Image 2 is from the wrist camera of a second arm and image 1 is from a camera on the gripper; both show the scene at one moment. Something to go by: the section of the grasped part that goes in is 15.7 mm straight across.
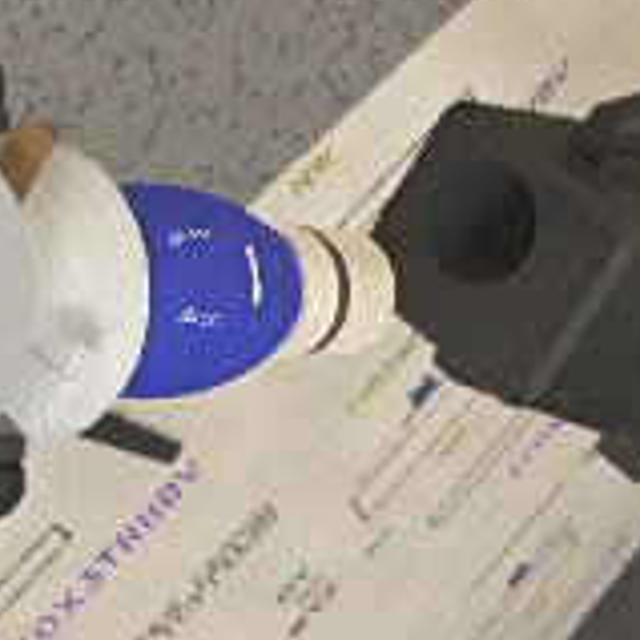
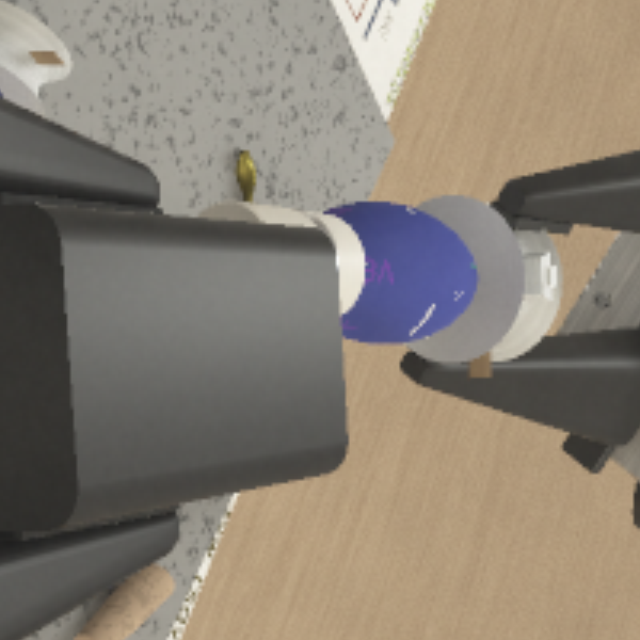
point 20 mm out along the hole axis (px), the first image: (400, 219)
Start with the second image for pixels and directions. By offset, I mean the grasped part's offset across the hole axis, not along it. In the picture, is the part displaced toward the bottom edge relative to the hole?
No
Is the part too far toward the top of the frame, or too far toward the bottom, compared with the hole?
Too far toward the top
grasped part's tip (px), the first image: (342, 291)
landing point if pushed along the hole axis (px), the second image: (173, 257)
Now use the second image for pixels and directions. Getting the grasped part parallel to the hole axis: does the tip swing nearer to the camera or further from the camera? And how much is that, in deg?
0°
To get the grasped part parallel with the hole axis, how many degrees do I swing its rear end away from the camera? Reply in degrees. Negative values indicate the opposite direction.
0
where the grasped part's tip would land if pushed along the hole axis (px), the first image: (381, 289)
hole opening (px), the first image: (479, 221)
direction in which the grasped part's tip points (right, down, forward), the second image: [-0.38, 0.03, -0.93]
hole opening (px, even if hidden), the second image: (223, 379)
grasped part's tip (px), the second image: (225, 259)
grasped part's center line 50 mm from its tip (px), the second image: (426, 277)
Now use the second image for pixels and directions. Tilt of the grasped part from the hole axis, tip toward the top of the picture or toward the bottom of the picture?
up
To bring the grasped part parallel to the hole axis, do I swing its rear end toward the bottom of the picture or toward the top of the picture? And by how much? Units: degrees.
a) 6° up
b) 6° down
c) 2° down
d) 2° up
d
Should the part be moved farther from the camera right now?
No
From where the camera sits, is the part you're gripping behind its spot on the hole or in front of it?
Behind
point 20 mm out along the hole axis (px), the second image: (321, 371)
